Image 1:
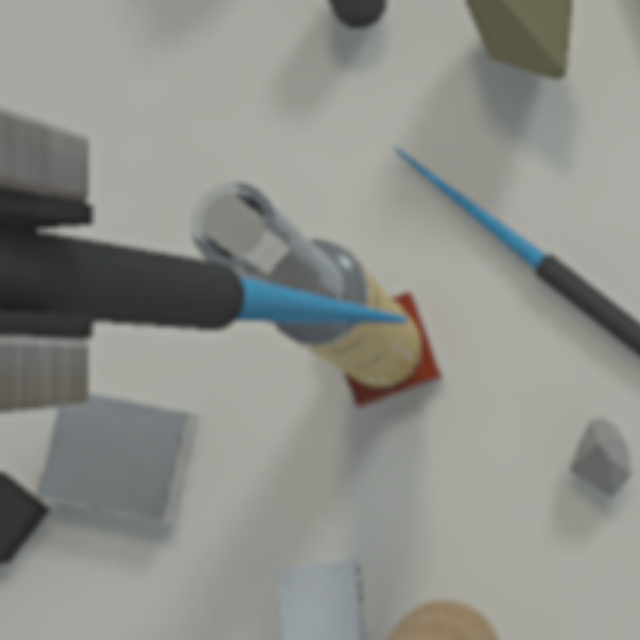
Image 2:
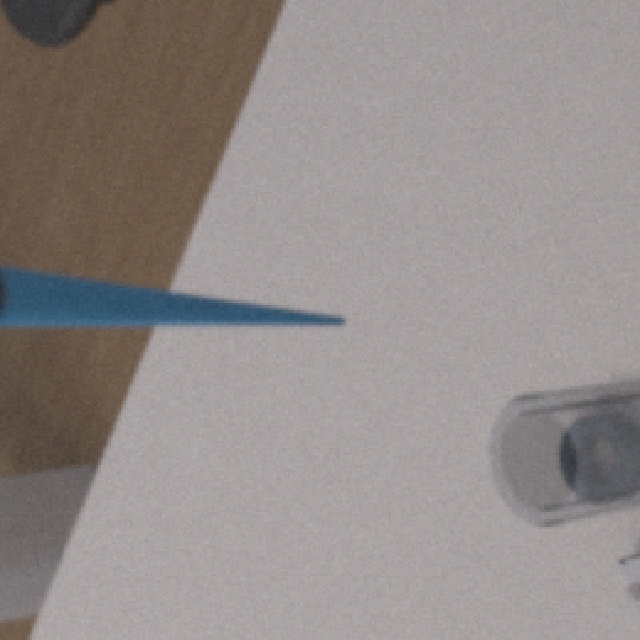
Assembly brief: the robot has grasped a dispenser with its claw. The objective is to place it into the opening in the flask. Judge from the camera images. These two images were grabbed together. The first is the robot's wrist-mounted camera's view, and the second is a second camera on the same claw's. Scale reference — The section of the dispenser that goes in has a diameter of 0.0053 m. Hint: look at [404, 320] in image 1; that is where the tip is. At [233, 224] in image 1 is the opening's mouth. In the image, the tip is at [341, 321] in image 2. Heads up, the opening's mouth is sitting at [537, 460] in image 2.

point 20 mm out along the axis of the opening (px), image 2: [385, 488]
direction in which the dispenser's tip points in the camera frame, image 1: [0.32, -0.01, 0.95]
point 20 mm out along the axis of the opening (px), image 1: [191, 190]
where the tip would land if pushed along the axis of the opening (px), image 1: [405, 321]
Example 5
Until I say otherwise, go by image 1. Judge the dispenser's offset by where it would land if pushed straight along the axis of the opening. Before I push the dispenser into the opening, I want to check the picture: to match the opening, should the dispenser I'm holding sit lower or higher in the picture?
higher
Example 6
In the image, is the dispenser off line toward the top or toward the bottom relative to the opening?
Toward the bottom
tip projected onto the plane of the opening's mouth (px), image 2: [350, 320]
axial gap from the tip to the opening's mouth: 1.4 mm
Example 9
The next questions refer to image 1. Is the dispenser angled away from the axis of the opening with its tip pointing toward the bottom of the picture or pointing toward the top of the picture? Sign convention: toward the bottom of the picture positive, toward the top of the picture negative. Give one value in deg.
-6
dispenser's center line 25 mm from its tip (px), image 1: [328, 310]
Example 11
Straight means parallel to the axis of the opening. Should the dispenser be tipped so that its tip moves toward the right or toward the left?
Its tip should move toward the left.
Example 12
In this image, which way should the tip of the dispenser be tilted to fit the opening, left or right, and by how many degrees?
Left, 14 degrees
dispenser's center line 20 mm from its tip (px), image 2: [225, 313]
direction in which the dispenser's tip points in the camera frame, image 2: [0.64, -0.01, 0.77]
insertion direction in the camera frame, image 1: [0.08, 0.09, 0.99]
